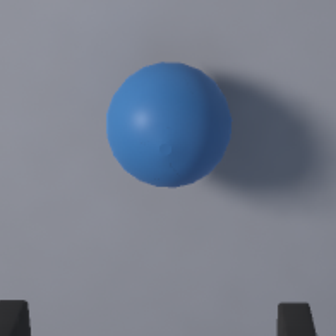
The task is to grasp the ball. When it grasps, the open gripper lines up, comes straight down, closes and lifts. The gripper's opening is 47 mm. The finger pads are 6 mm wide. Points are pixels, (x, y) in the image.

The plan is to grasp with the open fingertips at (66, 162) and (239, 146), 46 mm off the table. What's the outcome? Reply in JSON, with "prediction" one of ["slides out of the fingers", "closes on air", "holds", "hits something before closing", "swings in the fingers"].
{"prediction": "closes on air"}
